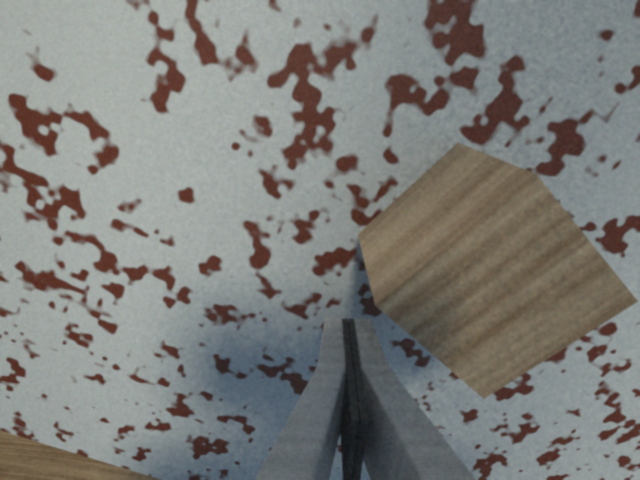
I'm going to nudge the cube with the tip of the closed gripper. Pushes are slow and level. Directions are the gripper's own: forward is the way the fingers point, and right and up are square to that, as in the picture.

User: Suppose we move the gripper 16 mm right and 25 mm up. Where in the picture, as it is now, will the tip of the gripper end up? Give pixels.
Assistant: [410, 278]

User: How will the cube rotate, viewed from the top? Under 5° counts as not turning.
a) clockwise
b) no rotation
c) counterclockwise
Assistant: a

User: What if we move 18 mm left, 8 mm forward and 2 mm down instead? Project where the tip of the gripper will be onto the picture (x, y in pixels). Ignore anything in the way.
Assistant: [287, 336]

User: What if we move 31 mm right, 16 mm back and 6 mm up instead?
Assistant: [476, 378]
